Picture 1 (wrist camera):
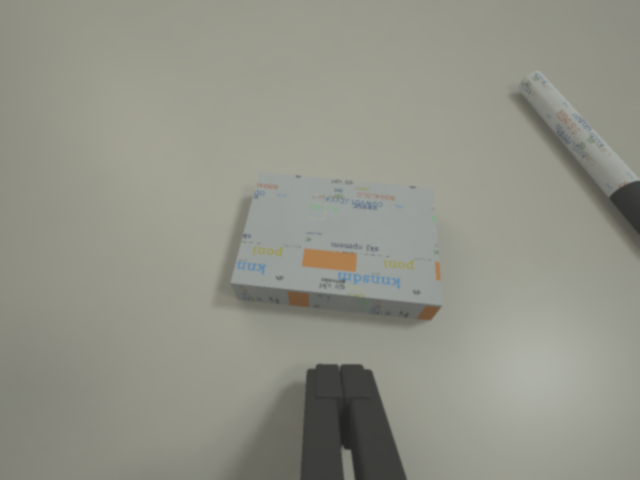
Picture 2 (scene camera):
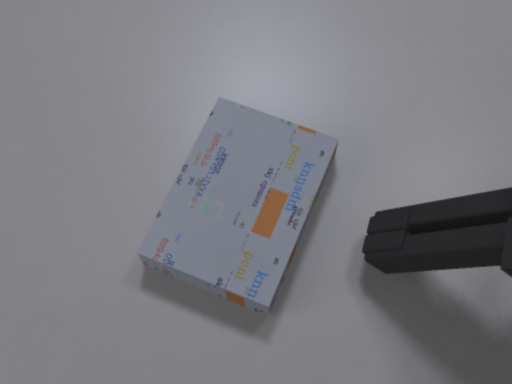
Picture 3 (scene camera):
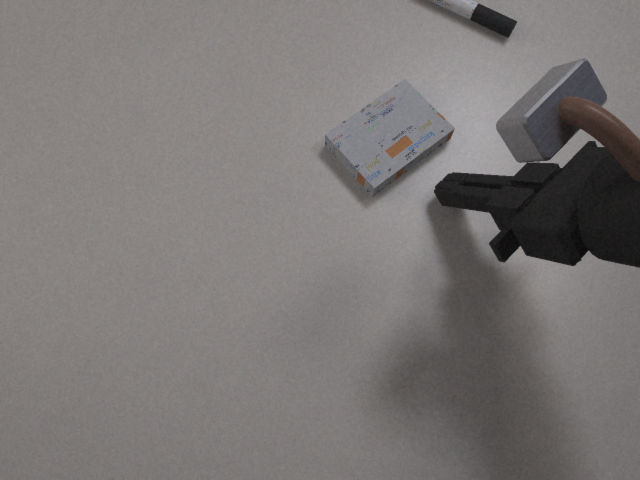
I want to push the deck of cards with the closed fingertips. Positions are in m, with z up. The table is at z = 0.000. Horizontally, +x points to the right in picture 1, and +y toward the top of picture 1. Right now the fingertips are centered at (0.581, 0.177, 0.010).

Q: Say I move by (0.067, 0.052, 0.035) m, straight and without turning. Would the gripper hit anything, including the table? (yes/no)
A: no

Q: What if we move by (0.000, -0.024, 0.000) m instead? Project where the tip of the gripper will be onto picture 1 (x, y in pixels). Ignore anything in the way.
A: (340, 459)

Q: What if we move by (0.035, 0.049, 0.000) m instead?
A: (411, 276)

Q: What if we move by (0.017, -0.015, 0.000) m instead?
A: (387, 428)

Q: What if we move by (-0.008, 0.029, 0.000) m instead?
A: (318, 316)

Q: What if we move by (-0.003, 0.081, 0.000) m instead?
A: (328, 219)
